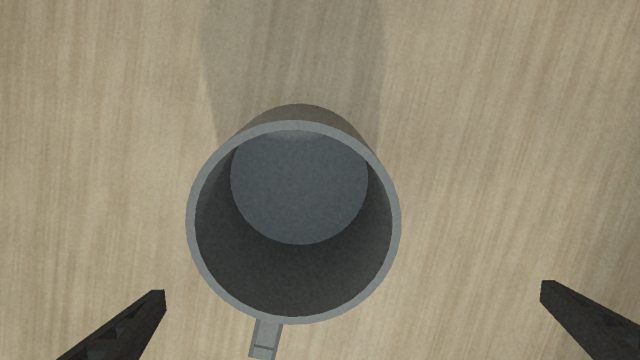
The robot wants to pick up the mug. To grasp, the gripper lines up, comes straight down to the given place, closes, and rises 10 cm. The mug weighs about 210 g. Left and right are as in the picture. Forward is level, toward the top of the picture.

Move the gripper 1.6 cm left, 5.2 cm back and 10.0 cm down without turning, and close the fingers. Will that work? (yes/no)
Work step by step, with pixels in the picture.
Open fingertips: (204, 294) and (399, 290)
Their height above the table: 3.2 cm
Way in: clear.
The fingers overlap it by 3.5 cm from their tips.
Width at the pads: 1.2 cm
Once gripped, the pads press on it head-on.
Weight: about 210 g
Center of mass: (294, 206), 4.8 cm horizontally from the middle of where it's gripped
The pads can hold that.
Answer: yes
